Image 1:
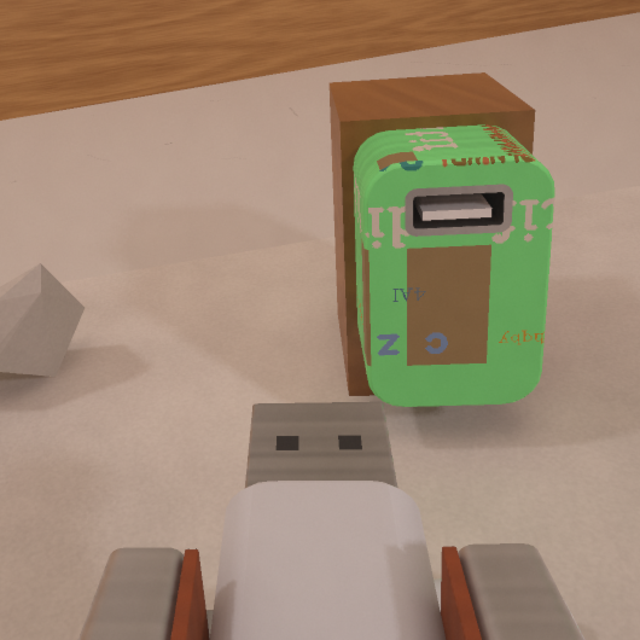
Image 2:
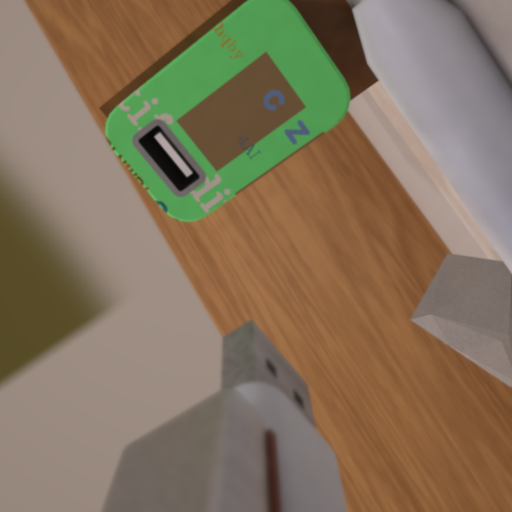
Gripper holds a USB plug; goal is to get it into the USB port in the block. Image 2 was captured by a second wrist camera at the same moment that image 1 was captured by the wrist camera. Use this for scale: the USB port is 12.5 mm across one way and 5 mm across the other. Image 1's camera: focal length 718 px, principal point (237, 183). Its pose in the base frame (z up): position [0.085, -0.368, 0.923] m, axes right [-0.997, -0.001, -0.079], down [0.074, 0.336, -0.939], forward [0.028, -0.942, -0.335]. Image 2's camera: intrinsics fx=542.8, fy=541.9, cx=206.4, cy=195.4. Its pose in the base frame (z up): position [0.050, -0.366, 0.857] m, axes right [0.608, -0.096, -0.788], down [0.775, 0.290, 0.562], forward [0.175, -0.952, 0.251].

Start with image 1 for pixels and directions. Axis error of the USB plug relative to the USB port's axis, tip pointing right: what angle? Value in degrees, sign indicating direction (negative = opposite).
1
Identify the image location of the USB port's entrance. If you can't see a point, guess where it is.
(458, 210)
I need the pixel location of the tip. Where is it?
(318, 421)
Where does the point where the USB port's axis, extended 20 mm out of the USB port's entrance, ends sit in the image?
(498, 276)
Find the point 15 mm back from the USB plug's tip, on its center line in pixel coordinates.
(323, 553)
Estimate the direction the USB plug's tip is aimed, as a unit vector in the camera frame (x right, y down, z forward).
[0.08, -0.34, 0.94]
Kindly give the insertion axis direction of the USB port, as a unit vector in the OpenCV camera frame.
[0.06, -0.34, 0.94]
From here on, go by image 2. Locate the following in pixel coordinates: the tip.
(265, 361)
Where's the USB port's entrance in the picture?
(169, 159)
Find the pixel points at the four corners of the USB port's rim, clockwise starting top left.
(137, 140), (158, 124), (200, 177), (180, 192)
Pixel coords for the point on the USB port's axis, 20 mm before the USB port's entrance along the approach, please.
(152, 195)
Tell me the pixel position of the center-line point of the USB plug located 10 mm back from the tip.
(271, 421)
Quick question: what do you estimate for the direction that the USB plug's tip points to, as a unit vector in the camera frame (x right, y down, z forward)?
[0.05, -0.35, 0.94]
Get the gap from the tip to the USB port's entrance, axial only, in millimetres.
39.2
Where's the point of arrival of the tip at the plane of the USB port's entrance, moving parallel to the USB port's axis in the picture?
(257, 233)
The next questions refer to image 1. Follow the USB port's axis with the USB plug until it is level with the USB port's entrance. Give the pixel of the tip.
(306, 245)
